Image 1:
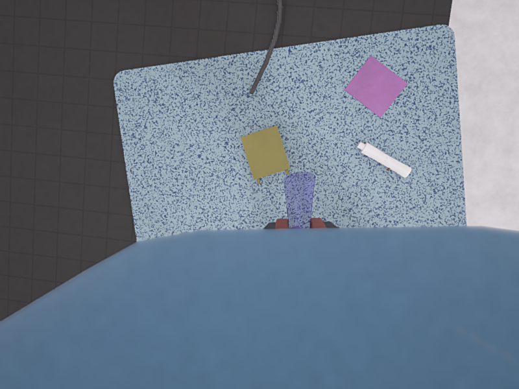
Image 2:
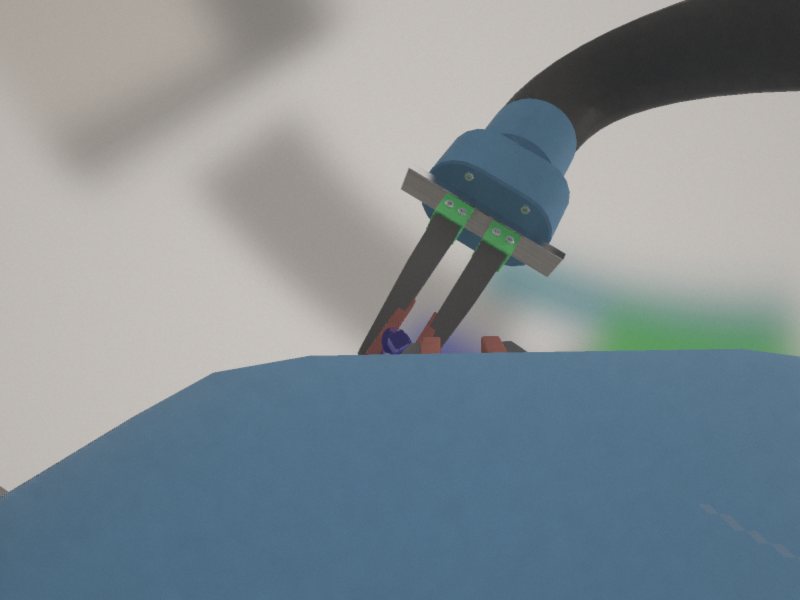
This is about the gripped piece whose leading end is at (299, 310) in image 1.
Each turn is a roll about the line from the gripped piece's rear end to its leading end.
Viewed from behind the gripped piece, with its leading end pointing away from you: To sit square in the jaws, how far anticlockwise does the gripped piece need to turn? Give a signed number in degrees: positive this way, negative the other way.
-28

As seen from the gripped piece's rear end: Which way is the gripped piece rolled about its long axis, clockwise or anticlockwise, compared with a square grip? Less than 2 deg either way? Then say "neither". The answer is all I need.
anticlockwise

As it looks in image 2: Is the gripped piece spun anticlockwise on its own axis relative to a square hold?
no
